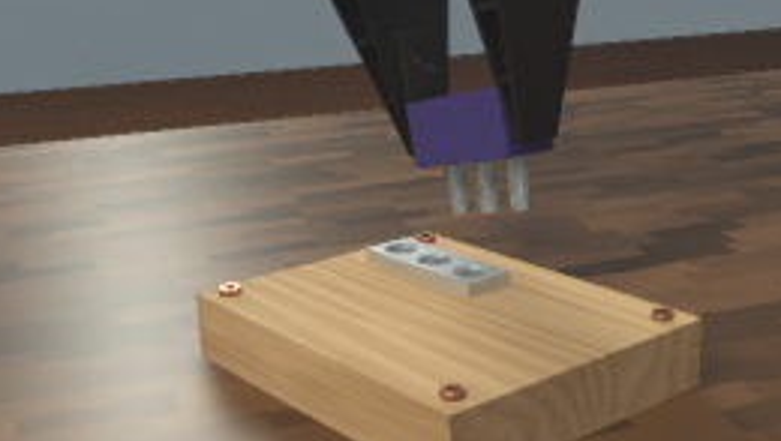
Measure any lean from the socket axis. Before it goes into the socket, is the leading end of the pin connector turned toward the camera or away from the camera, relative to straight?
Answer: toward

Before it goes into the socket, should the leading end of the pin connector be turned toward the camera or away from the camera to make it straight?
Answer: away

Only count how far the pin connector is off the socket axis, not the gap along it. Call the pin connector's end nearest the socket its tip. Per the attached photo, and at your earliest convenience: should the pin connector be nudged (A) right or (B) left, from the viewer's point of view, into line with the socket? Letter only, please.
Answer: B

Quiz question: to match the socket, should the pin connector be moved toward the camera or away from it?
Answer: Toward it

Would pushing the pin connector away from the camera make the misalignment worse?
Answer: Yes

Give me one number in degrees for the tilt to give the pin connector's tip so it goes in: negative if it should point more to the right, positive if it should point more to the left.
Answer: +8°

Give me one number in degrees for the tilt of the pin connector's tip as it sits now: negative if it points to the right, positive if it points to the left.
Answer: -8°

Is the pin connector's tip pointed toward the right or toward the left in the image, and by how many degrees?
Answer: Toward the right, 8°
